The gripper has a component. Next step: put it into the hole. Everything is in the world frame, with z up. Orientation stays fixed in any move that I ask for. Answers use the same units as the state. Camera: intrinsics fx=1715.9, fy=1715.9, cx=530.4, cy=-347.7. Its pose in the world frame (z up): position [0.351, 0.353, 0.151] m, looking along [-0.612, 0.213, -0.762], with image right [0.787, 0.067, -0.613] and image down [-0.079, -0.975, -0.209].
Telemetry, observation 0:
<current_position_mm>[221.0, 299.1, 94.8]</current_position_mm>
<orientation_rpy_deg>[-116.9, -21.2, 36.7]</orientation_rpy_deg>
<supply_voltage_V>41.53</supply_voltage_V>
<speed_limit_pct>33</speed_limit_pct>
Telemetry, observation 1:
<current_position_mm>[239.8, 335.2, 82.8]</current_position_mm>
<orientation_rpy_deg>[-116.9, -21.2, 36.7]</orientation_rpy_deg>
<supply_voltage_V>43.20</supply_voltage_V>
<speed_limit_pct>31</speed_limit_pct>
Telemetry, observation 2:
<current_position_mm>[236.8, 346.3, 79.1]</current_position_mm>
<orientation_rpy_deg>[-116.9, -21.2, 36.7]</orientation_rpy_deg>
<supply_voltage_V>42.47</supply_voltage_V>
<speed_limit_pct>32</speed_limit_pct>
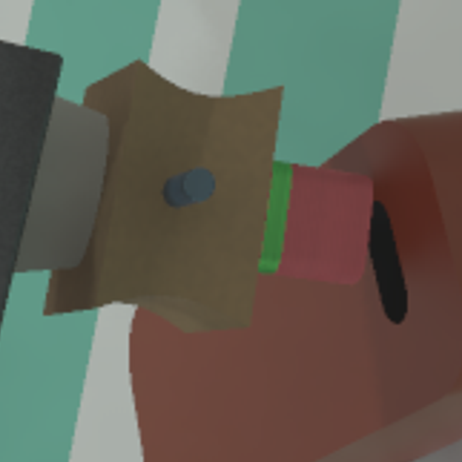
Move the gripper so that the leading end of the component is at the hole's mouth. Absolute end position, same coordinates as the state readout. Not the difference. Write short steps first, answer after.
Now at [236.8, 346.3, 79.1]
Move by [1.7, -2.2, -1.1]
x: 236.8 + 1.7 = 238.5
y: 346.3 - 2.2 = 344.1
z: 79.1 - 1.1 = 78.0
So: [238.5, 344.1, 78.0]
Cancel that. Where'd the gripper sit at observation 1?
[239.8, 335.2, 82.8]
